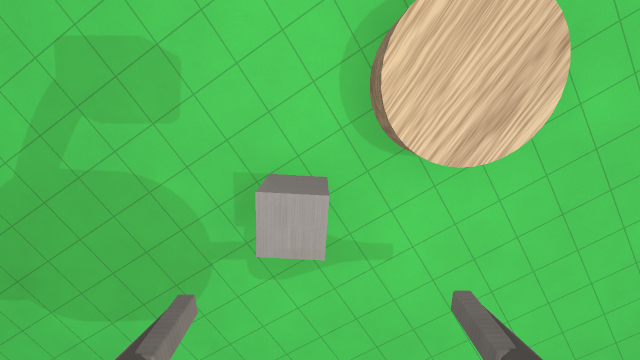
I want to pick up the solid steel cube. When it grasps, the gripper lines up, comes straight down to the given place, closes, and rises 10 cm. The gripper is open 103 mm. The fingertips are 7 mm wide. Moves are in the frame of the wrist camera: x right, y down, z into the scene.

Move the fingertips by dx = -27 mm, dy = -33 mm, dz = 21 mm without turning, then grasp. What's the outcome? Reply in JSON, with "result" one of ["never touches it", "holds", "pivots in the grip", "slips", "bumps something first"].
{"result": "holds"}

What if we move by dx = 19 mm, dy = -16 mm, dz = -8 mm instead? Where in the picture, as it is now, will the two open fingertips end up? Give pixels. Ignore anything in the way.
(235, 272) and (512, 268)
